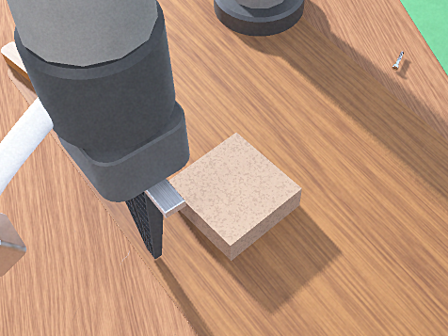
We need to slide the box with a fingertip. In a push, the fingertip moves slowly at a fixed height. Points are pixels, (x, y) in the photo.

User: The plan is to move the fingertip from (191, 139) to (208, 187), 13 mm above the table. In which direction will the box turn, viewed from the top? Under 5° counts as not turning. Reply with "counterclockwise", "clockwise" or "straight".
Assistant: counterclockwise
